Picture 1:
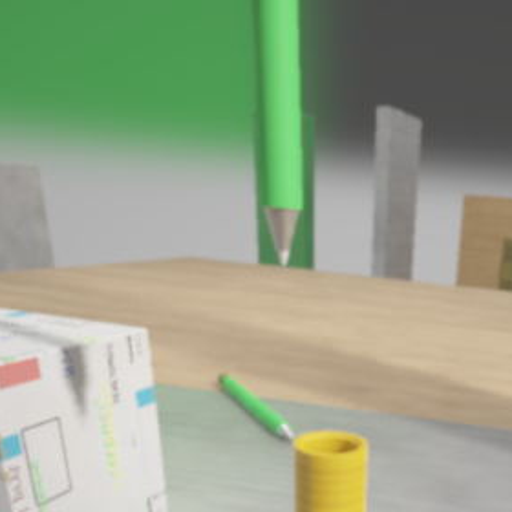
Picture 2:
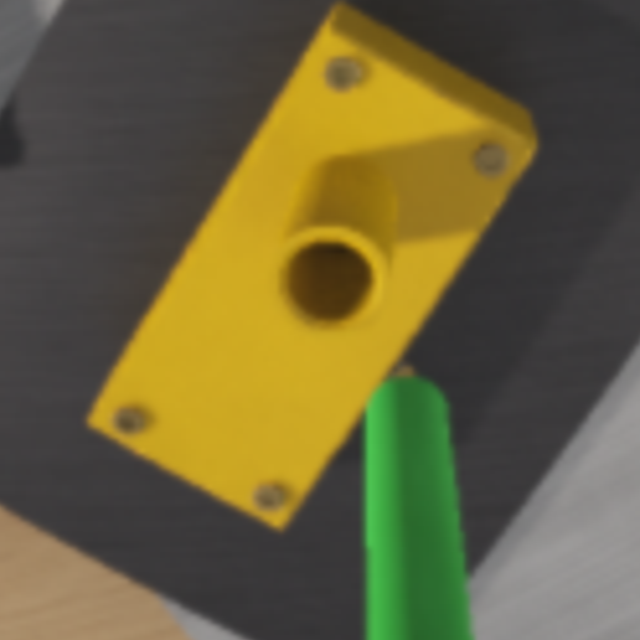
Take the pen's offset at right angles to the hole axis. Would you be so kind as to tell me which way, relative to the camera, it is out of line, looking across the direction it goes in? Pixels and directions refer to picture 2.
Toward the camera

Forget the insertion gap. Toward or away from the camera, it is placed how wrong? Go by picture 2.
Too much toward the camera

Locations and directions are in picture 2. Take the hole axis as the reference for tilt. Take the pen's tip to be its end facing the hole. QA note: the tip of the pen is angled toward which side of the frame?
Left

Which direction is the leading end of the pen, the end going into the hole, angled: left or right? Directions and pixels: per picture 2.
left

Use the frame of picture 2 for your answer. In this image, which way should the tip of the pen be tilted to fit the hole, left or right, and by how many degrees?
Right, 2.3 degrees

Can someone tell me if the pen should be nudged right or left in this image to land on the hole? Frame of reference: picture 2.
It should be nudged left.

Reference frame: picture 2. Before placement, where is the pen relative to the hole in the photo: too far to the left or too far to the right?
It's too far to the right.
